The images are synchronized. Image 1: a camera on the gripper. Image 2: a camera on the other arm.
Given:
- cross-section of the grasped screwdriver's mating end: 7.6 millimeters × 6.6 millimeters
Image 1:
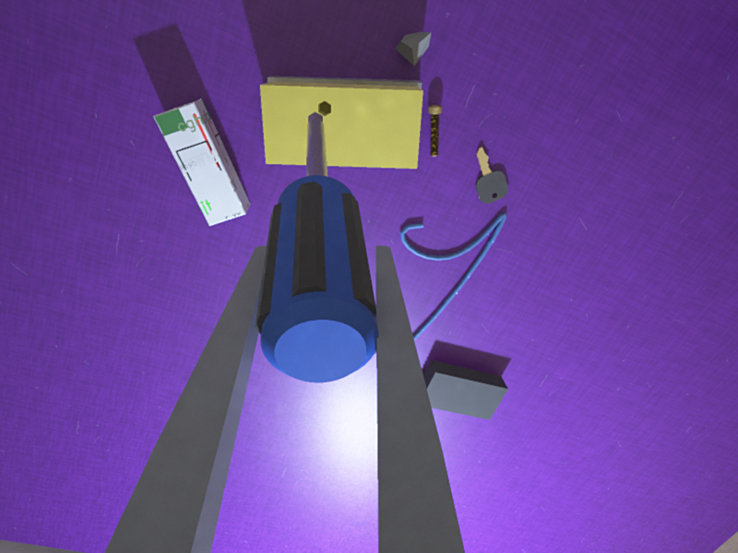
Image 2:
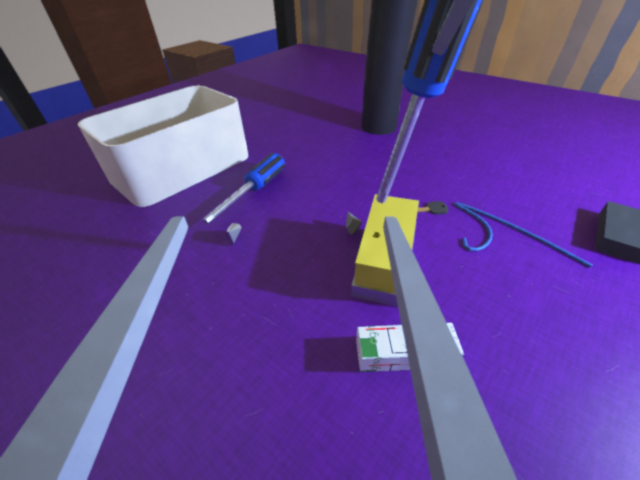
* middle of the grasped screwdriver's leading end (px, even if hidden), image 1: (315, 119)
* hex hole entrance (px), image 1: (324, 108)
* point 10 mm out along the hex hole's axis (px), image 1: (322, 110)
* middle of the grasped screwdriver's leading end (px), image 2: (380, 200)
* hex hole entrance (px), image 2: (376, 234)
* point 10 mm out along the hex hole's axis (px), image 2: (377, 226)
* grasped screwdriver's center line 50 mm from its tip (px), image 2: (402, 141)
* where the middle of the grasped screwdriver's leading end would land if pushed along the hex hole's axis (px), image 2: (376, 235)
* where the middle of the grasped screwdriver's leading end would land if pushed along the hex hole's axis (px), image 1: (323, 109)
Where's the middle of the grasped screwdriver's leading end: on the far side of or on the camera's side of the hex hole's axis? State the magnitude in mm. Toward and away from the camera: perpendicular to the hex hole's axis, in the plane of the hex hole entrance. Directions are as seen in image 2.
camera's side, 0.5 mm
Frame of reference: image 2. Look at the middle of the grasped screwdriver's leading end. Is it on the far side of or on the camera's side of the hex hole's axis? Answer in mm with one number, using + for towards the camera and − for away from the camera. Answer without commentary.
0.5
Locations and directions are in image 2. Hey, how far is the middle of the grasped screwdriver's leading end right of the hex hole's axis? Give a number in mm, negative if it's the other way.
0.6
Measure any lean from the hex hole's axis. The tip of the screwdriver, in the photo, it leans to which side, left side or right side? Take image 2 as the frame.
left
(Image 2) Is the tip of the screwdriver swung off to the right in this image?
No.
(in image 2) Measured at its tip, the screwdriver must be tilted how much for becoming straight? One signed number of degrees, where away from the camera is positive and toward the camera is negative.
+5°
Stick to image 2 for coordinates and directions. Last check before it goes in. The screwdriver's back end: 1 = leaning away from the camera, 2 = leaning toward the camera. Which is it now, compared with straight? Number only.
1
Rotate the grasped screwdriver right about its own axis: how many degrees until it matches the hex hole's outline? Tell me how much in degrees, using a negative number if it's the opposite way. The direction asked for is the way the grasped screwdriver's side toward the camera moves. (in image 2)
-2
